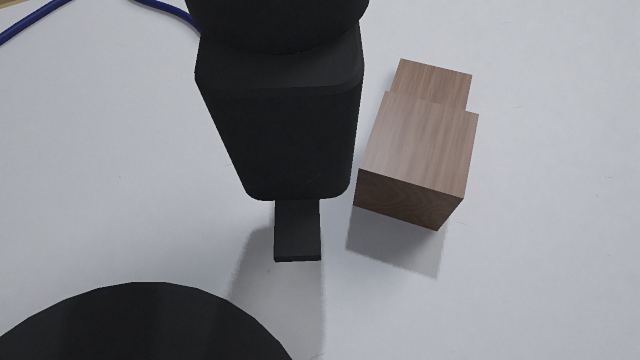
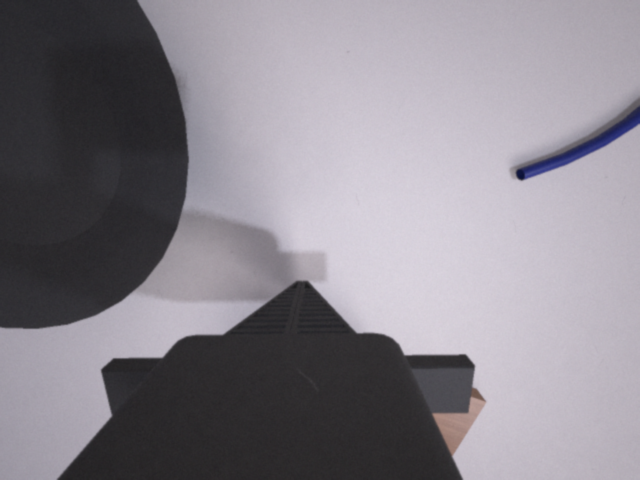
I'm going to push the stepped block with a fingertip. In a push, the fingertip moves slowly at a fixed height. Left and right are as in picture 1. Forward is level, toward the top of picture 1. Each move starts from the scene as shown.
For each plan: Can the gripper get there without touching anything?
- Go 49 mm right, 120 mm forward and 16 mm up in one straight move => Yes.
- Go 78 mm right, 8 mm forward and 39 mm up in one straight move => No.
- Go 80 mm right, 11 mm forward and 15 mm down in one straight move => No.
